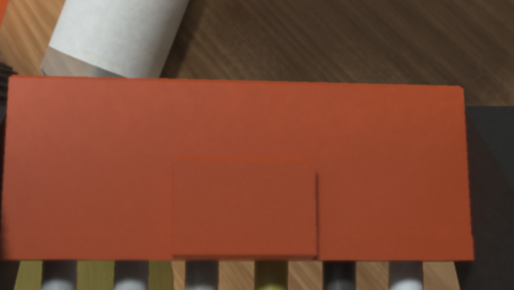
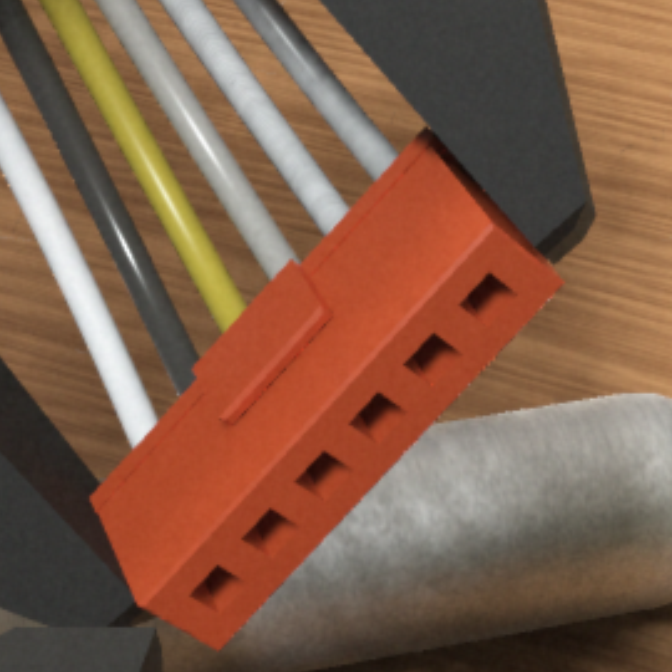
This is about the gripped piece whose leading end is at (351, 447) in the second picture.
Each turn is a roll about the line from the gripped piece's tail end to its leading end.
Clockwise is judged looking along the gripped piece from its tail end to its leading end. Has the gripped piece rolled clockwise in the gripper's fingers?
yes
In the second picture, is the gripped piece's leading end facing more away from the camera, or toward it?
toward
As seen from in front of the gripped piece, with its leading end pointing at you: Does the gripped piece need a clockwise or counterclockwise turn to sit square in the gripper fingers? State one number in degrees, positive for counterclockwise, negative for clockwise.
-7
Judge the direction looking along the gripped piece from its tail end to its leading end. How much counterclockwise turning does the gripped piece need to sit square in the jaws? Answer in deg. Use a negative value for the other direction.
7
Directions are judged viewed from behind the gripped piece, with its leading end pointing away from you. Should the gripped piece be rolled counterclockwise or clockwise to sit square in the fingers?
counterclockwise
